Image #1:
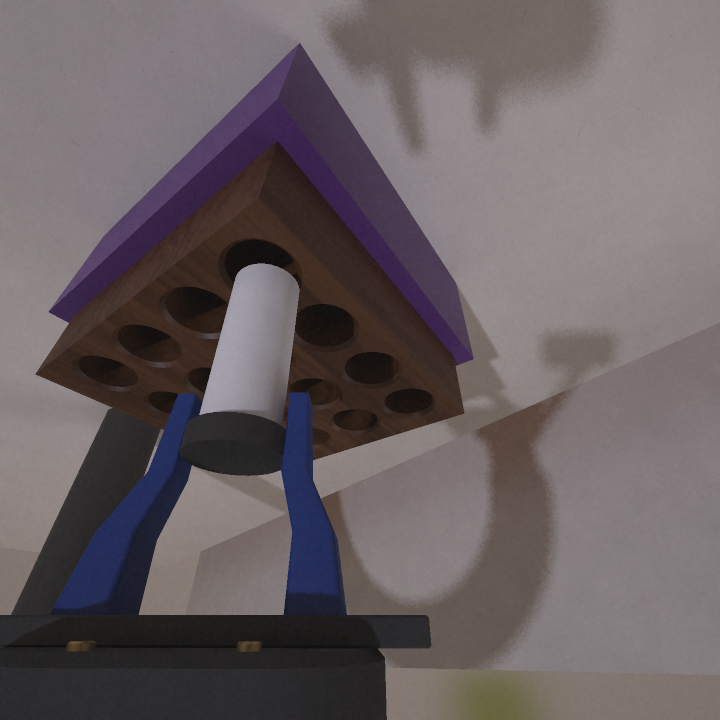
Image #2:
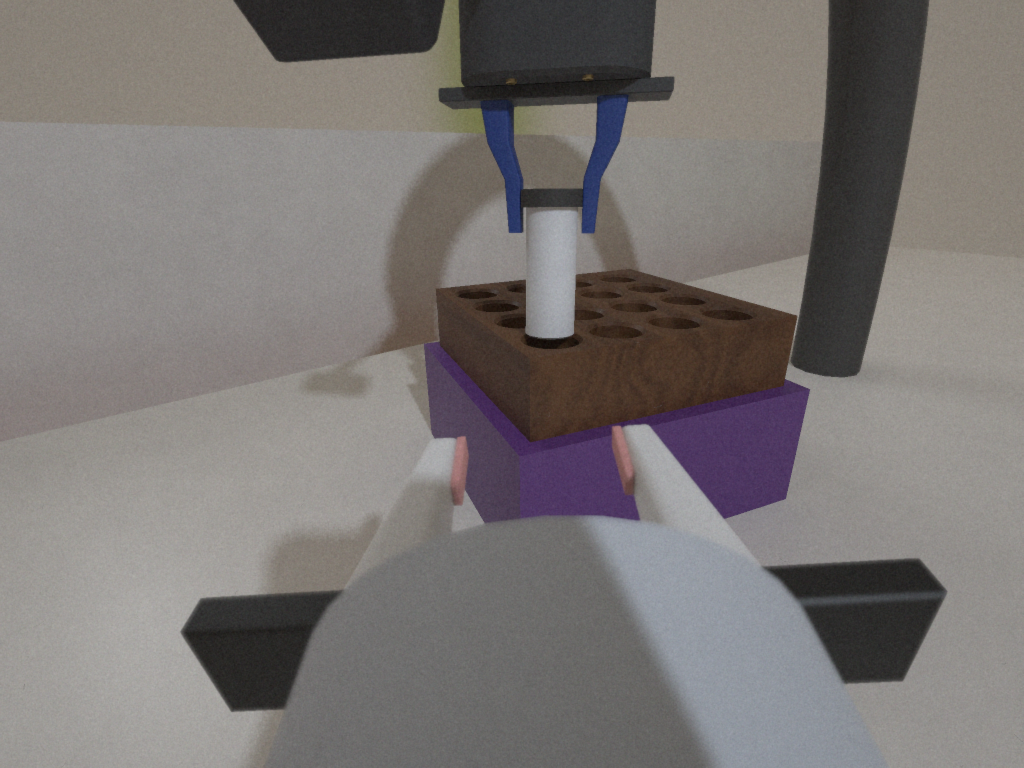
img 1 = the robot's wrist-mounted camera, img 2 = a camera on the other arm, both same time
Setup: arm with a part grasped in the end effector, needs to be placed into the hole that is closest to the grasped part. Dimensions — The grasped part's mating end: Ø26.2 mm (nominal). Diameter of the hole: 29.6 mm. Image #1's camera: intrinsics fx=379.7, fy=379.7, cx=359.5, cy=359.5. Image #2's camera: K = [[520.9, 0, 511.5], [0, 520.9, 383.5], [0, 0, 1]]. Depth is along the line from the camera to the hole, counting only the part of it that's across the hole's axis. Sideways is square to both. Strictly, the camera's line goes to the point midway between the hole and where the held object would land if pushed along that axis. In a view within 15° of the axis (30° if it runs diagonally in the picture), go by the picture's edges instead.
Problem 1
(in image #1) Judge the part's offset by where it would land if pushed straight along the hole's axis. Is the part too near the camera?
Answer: No
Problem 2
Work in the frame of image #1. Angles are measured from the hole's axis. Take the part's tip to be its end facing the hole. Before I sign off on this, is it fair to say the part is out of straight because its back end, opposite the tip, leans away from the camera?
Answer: Yes
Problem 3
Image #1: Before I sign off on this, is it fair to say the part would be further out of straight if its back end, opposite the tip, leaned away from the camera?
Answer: Yes
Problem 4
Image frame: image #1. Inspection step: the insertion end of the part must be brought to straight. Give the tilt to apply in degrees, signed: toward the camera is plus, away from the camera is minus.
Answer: -4°
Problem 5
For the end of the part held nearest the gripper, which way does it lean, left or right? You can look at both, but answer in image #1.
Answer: right
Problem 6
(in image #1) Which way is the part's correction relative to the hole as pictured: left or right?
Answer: Left
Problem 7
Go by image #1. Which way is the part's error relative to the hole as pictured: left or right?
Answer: Right
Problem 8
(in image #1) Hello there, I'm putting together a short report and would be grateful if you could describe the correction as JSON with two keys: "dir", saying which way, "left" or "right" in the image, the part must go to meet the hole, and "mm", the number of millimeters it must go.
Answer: {"dir": "left", "mm": 3.8}
